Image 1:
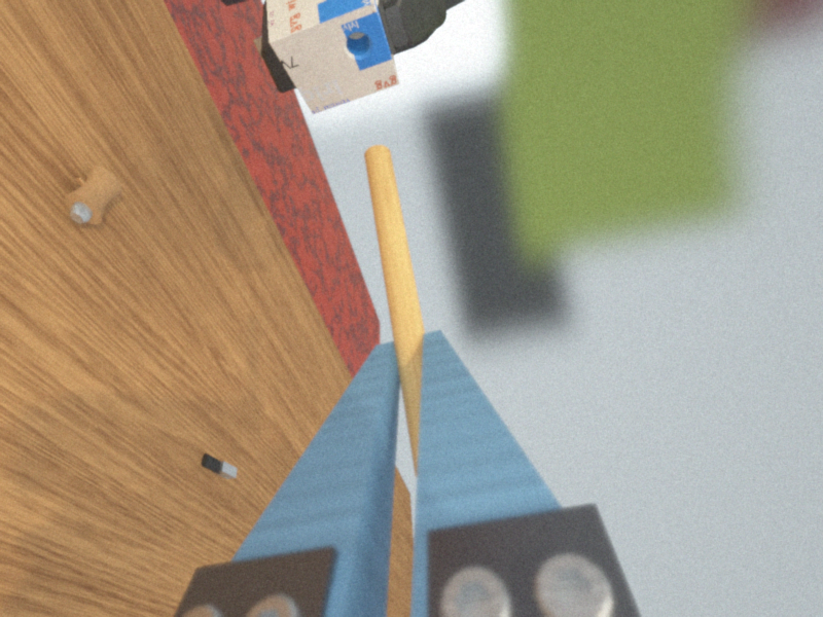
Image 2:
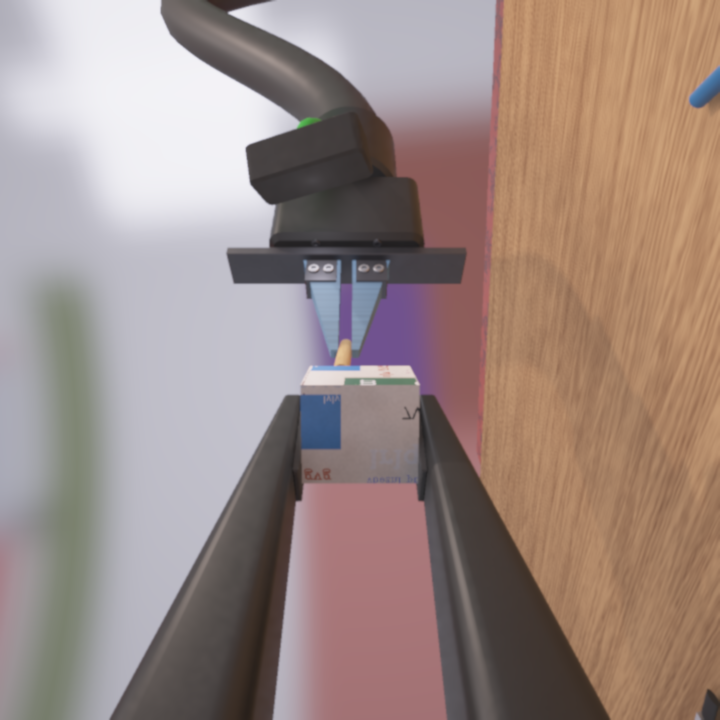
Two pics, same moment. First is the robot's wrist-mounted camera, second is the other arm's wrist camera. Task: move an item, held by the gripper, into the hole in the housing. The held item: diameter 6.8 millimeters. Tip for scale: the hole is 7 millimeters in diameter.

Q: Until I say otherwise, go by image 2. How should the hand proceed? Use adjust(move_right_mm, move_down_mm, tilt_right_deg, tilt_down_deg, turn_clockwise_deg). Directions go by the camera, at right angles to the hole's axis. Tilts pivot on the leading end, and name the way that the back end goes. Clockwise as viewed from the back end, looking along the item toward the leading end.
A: adjust(0.0, -0.1, 0, 0, 0)
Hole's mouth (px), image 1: (358, 46)
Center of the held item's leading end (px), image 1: (377, 154)
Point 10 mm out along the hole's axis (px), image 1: (362, 70)
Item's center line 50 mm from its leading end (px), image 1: (409, 339)
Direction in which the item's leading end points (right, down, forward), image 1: [-0.17, -0.91, 0.38]
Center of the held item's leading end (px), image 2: (341, 372)
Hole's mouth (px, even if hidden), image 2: (336, 396)
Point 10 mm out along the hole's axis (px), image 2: (337, 389)
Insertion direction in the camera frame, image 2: [0.00, 0.16, -0.99]
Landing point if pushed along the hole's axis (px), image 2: (336, 396)
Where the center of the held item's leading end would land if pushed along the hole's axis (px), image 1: (358, 46)
